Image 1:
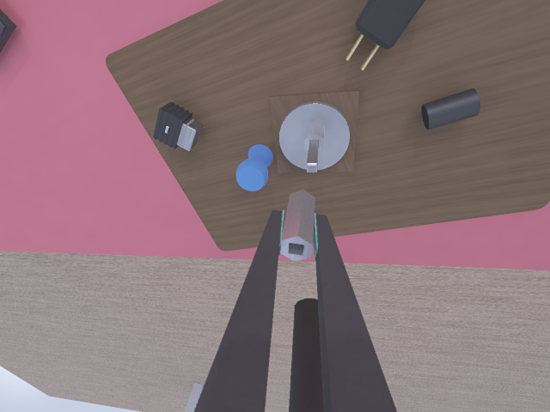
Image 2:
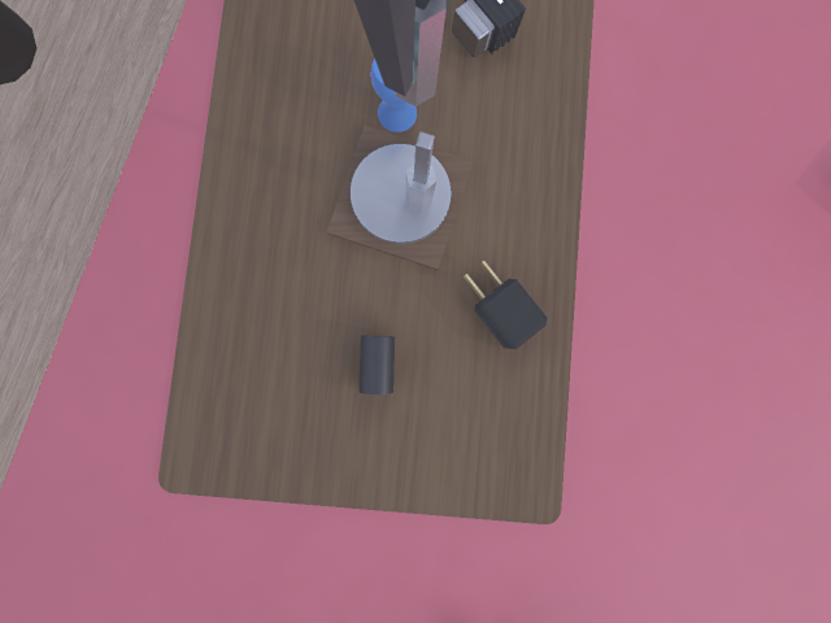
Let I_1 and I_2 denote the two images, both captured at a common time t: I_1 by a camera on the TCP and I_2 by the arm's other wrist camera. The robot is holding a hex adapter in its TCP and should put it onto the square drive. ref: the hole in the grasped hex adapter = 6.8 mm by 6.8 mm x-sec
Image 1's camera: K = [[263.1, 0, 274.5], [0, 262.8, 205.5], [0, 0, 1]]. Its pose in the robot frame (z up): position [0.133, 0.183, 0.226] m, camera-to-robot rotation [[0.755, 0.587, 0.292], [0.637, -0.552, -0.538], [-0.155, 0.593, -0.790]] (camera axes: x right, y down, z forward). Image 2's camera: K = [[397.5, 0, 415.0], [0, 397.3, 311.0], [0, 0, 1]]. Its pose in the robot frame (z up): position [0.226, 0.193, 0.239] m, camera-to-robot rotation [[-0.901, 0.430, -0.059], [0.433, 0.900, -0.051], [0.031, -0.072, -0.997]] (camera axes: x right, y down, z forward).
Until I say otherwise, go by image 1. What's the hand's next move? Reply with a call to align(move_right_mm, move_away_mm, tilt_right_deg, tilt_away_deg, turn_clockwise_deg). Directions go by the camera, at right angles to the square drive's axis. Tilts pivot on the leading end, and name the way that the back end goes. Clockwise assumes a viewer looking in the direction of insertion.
align(3.7, -7.3, 0, 0, -9)
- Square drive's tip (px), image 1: (311, 168)
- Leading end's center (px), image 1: (301, 201)
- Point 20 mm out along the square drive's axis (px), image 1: (310, 186)
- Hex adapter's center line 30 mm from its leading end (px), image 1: (297, 239)
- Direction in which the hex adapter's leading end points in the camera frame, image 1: [0.15, -0.59, 0.79]
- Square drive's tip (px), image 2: (425, 139)
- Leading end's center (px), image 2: (414, 85)
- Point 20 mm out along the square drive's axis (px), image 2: (428, 110)
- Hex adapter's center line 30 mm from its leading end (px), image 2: (417, 14)
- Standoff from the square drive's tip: 24.5 mm
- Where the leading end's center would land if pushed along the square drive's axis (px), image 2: (412, 123)
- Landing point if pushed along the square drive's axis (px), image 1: (304, 178)
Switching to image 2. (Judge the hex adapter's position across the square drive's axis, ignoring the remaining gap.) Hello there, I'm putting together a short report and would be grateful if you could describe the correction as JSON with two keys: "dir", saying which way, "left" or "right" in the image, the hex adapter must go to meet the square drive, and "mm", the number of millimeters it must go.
{"dir": "right", "mm": 5.5}
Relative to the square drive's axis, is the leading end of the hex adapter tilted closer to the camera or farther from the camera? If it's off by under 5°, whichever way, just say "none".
none
